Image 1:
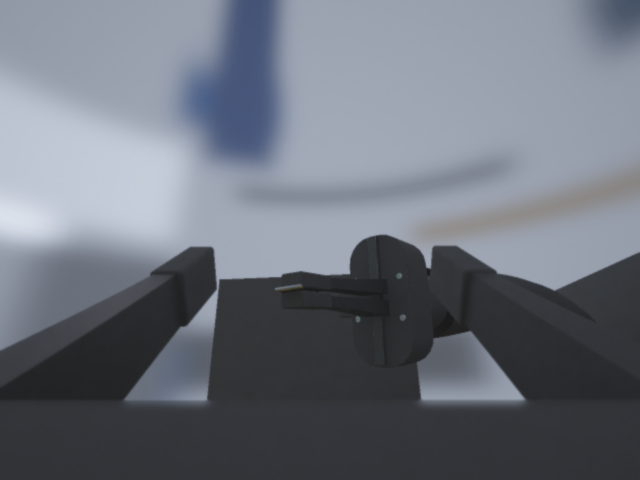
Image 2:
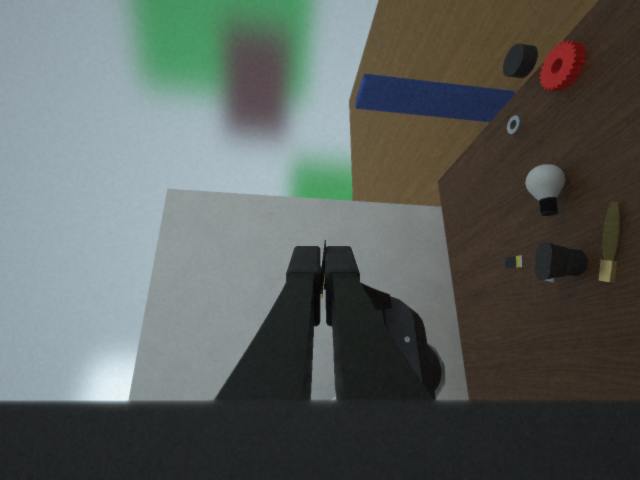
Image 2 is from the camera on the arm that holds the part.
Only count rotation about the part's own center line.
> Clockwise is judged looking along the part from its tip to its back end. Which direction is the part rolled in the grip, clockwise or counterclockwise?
counterclockwise

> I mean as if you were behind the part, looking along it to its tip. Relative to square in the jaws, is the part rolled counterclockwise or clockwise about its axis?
clockwise

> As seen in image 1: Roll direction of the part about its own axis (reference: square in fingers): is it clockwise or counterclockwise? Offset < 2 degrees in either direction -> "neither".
counterclockwise

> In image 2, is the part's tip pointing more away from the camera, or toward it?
away

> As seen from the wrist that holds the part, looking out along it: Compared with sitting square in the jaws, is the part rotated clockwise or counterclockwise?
clockwise
